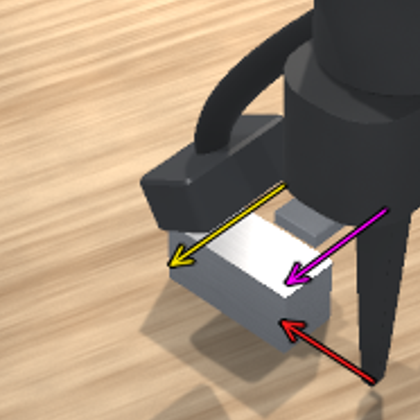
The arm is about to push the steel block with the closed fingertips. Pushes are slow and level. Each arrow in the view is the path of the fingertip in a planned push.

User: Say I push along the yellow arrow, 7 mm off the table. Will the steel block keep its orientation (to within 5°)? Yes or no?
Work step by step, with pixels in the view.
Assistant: The push goes from (283, 185) to (172, 264).
In the view, it goes mostly left.
The center of mass is at (248, 270). Projected to the push's height, it's at (248, 286).
The push's line passes above the center of mass.
Pushing left, above the center of mass, turns it counterclockwise.
Answer: No
